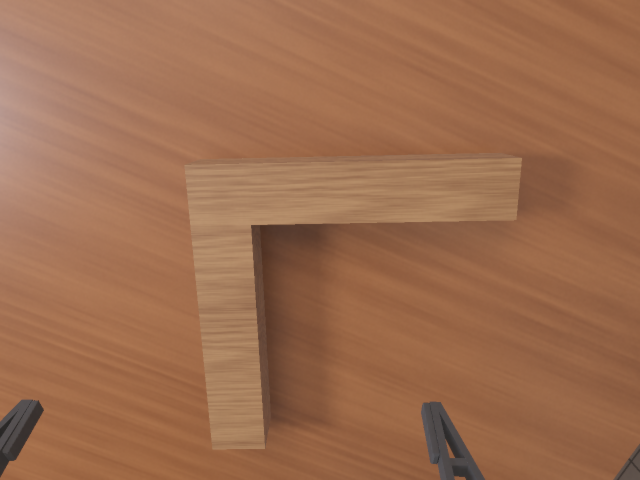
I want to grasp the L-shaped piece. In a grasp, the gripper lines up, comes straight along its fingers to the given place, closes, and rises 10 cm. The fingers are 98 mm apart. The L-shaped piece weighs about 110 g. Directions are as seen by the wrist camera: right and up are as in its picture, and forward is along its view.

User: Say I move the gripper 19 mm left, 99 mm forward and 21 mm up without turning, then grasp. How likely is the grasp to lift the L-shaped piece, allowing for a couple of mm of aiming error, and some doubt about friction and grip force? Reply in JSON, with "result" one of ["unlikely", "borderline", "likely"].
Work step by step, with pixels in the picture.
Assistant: Open fingertips: (126, 286) and (334, 286)
Their height above the table: 19 mm
Way in: clear.
The fingers overlap it by 7 mm from their tips.
Width at the pads: 26 mm
Once gripped, the pads press on it head-on.
Weight: about 110 g
Center of mass: (296, 256)
The pads can hold that.
Answer: {"result": "likely"}
